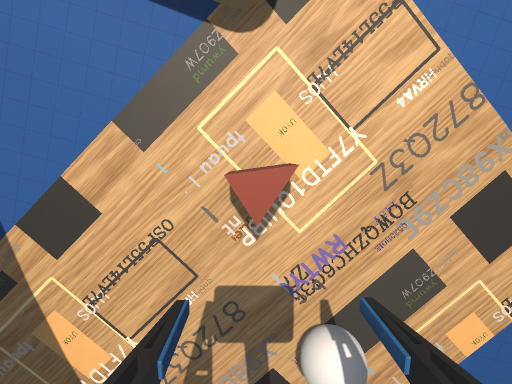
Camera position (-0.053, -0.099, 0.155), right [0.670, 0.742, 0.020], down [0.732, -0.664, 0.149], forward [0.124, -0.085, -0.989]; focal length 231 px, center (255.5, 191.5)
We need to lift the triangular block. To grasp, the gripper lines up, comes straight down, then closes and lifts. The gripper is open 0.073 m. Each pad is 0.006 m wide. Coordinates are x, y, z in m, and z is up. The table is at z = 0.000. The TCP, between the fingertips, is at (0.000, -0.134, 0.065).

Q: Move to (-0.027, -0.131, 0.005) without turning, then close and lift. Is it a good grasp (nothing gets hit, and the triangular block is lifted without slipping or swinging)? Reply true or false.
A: false
